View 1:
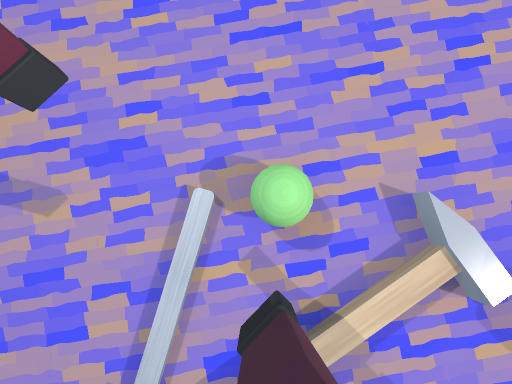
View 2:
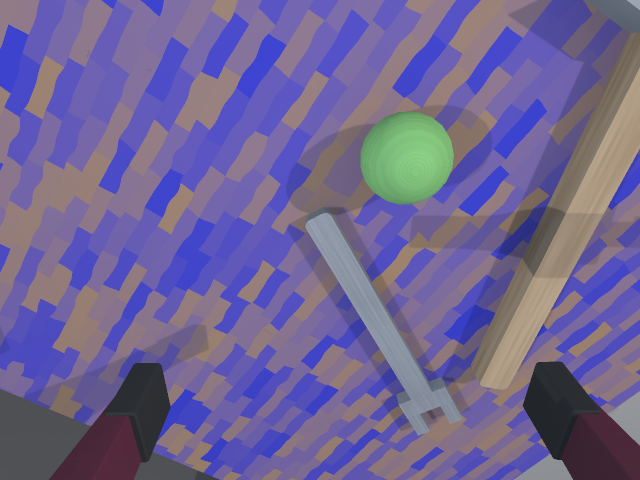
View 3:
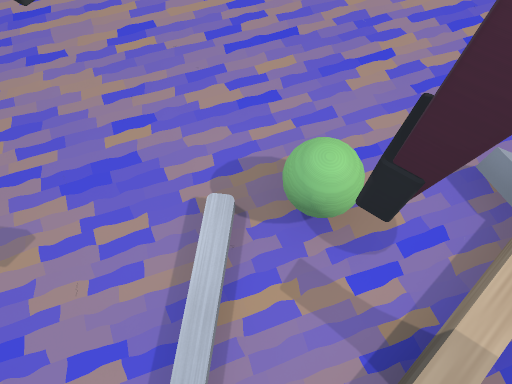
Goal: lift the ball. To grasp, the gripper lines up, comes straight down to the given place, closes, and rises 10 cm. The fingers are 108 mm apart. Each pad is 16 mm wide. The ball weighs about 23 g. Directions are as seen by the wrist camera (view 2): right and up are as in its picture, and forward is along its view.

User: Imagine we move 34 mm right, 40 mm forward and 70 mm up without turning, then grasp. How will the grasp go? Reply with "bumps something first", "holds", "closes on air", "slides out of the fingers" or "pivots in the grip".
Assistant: closes on air

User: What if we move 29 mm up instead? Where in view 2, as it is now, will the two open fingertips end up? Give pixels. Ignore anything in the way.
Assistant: (166, 289) and (528, 288)

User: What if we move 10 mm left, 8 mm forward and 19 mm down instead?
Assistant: (144, 436) and (483, 434)

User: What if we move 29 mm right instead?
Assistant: (266, 385) and (626, 384)
